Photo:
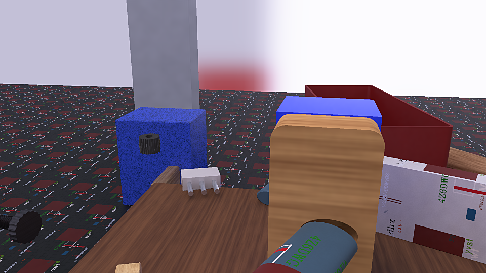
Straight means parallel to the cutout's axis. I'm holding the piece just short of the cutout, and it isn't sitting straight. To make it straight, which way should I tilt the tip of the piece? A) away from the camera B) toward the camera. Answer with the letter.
B
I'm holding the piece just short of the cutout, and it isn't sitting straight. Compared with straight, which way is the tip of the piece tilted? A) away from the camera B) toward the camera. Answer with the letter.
A
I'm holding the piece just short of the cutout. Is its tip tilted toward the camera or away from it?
Away from the camera.
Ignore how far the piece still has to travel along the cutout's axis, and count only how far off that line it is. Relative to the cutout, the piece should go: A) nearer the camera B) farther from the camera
B
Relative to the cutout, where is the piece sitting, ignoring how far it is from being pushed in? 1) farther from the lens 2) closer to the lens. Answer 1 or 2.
2
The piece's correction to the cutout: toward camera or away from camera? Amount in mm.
Away from camera, 3.8 mm.
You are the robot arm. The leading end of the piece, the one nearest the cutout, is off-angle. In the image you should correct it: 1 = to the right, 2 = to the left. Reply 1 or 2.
2
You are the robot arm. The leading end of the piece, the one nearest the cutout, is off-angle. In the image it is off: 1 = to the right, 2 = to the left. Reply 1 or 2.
1
